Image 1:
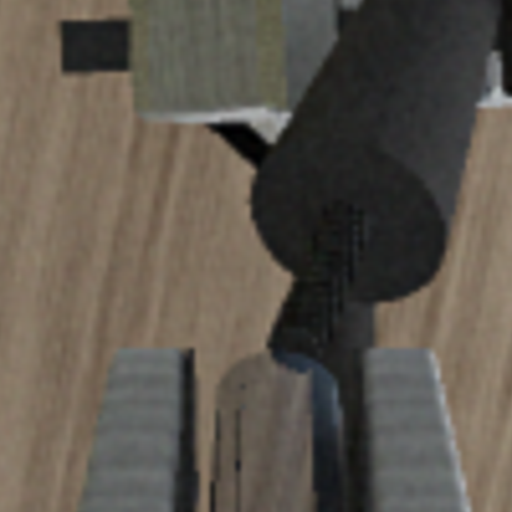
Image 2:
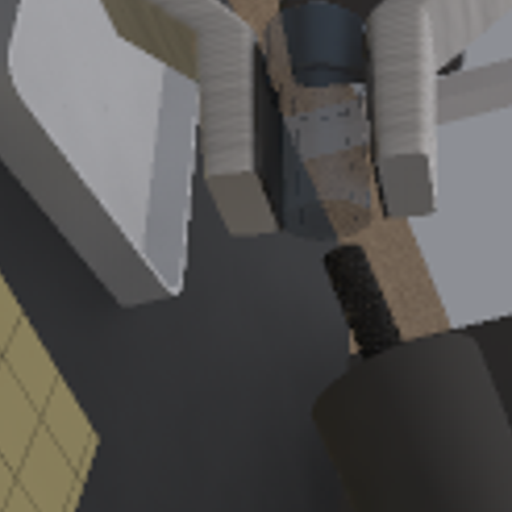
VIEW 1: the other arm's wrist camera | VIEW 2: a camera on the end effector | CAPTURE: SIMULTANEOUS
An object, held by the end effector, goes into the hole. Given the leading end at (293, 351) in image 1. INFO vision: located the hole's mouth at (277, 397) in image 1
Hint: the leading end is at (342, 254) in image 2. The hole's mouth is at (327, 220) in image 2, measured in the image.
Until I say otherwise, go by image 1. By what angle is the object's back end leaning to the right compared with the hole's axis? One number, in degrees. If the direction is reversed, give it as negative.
17
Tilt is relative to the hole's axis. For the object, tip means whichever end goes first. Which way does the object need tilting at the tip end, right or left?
Right
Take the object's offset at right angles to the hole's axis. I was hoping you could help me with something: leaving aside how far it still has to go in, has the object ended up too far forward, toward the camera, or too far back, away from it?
forward
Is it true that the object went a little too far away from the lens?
No
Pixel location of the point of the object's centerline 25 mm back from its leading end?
(358, 193)
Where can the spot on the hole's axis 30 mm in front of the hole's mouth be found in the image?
(281, 192)
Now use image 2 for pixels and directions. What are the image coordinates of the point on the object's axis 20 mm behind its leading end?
(396, 382)
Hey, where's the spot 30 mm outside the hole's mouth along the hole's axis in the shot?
(341, 433)
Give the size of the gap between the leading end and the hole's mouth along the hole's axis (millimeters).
4.8
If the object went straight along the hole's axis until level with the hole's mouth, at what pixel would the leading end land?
(340, 222)
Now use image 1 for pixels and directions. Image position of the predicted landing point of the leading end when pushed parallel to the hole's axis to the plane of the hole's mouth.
(293, 388)
